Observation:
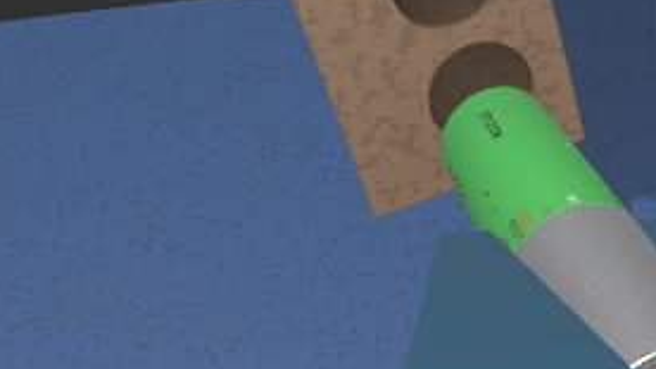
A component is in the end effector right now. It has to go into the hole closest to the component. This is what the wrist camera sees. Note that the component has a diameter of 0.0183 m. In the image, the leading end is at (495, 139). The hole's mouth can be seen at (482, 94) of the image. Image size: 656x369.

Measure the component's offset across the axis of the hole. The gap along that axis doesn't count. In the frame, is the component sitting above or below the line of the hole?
Below
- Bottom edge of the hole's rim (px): (476, 144)
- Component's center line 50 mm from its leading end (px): (613, 327)
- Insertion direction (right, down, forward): [-0.01, -0.32, 0.95]
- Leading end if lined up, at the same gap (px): (499, 119)
